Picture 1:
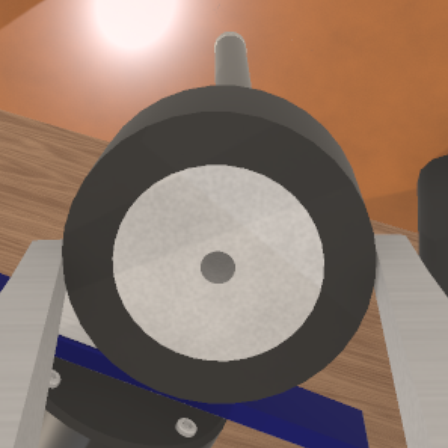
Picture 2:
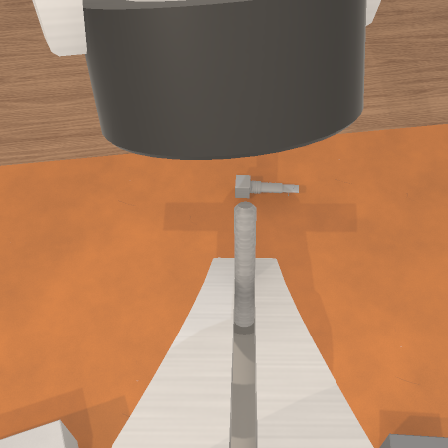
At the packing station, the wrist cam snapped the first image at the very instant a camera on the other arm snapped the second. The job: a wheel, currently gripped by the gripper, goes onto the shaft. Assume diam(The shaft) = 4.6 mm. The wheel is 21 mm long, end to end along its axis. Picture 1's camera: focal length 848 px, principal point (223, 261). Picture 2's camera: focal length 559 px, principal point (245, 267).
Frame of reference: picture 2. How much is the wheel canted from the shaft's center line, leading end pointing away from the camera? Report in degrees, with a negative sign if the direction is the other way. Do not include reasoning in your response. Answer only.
-3.1
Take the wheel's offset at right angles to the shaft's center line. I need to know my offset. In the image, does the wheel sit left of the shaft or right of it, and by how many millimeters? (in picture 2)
Left of it, 2.6 mm
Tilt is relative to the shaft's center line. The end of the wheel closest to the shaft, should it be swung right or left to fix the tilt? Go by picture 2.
It should be swung left.
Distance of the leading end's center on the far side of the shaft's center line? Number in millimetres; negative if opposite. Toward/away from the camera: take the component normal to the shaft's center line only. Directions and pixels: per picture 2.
-2.3
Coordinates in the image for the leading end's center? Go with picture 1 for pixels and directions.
(224, 221)
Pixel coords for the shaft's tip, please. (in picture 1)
(240, 174)
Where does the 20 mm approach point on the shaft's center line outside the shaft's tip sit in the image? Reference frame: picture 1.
(243, 216)
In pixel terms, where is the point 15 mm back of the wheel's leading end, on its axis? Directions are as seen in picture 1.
(219, 253)
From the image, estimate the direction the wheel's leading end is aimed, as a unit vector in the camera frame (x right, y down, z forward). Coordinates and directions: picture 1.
[0.05, -0.37, 0.93]
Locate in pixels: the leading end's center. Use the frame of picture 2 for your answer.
(231, 115)
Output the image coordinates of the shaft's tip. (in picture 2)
(245, 205)
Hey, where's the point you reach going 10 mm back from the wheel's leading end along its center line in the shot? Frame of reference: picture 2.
(226, 58)
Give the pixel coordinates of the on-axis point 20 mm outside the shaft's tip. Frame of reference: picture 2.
(246, 108)
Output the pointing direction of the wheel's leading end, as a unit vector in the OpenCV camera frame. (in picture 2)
[0.08, 0.86, 0.51]
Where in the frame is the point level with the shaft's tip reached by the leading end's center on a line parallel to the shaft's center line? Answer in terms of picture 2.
(232, 210)
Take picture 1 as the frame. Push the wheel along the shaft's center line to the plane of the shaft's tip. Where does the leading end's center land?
(223, 180)
